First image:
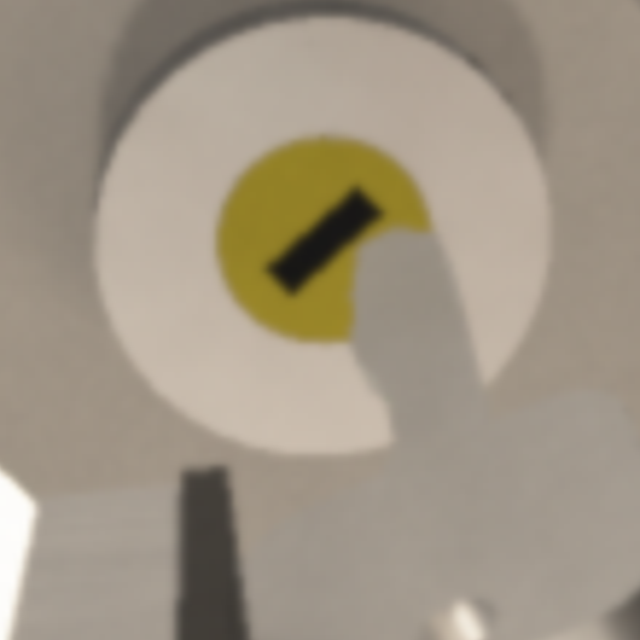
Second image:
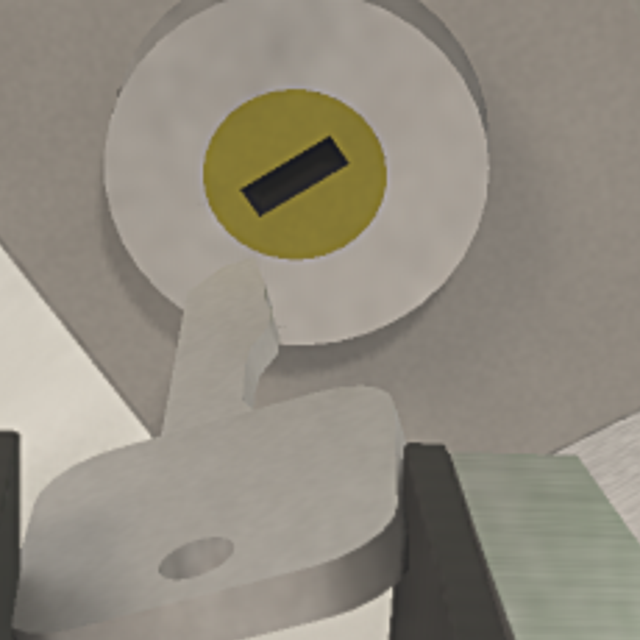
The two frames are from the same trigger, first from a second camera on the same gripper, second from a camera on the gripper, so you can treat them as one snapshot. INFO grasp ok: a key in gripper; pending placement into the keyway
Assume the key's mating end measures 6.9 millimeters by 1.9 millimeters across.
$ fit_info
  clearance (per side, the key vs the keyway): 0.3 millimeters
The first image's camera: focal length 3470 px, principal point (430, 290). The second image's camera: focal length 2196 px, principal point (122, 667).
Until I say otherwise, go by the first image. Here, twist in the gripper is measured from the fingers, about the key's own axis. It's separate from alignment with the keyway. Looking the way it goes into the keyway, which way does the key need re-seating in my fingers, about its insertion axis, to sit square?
Clockwise
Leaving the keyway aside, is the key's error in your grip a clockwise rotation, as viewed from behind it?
No
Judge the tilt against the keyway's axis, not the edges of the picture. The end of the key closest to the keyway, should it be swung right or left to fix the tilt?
It should be swung left.
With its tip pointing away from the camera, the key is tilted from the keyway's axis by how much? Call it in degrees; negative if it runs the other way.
-6.8
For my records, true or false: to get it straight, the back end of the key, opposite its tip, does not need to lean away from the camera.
True
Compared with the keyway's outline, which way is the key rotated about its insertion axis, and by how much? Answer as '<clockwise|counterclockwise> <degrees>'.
clockwise 15.9
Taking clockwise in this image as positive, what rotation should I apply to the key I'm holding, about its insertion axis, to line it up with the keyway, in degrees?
-15.9°
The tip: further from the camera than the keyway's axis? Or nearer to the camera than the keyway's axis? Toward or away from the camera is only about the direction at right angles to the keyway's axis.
Nearer
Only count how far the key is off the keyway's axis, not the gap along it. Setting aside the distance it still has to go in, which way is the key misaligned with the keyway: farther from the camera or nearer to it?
Nearer
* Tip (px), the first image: (384, 251)
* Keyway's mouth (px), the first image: (324, 240)
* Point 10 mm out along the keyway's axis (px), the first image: (339, 292)
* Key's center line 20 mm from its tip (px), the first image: (418, 414)
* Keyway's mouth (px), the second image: (294, 176)
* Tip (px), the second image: (243, 274)
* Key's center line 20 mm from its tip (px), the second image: (228, 394)
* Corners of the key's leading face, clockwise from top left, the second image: (224, 265), (254, 256), (262, 282), (233, 291)
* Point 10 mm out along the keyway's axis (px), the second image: (285, 242)
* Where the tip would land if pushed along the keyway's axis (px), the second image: (255, 203)
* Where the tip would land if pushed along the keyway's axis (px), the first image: (365, 198)
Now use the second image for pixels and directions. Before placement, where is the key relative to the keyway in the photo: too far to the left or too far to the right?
It's too far to the left.
